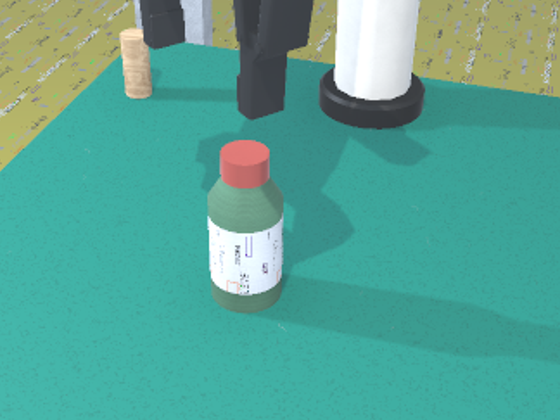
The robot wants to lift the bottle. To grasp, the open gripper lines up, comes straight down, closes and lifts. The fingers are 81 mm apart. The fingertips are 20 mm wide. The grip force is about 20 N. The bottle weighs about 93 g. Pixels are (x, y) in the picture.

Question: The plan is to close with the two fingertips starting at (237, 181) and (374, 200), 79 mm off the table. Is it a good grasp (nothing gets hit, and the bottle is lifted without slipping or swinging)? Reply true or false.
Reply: false
